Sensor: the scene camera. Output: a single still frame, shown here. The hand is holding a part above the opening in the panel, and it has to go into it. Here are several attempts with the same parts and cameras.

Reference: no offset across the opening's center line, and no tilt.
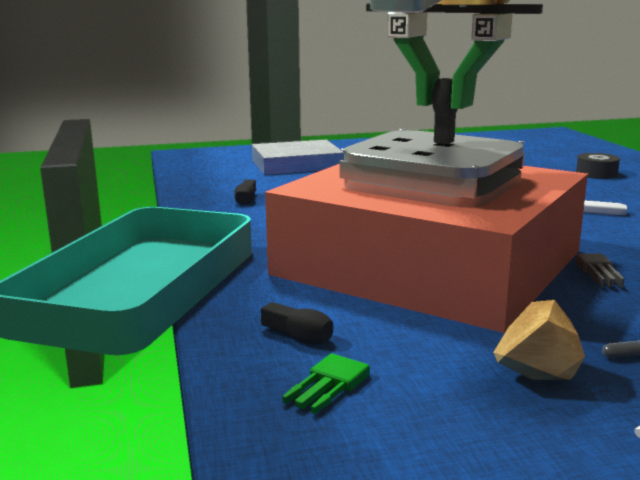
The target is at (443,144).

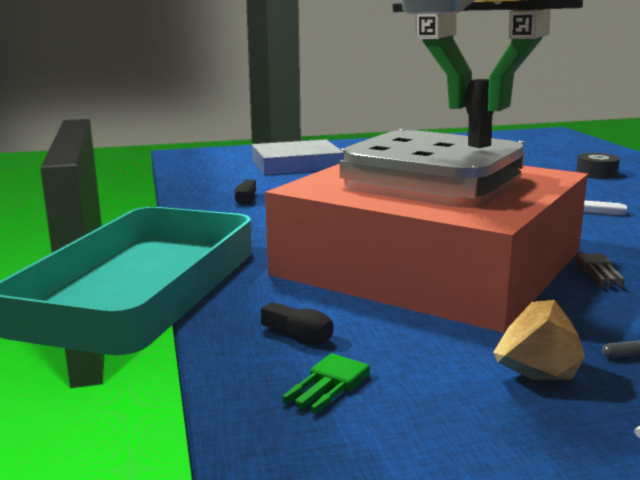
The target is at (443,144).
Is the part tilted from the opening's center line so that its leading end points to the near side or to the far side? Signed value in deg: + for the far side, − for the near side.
1
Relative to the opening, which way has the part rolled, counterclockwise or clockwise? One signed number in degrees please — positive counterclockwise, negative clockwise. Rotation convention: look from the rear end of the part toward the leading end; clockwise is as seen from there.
-23
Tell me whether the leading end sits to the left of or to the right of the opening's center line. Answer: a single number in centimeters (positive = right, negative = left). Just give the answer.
2.53
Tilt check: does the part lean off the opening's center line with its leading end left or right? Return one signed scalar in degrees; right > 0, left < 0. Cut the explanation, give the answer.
2
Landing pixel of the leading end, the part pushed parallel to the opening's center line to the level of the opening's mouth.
(479,152)
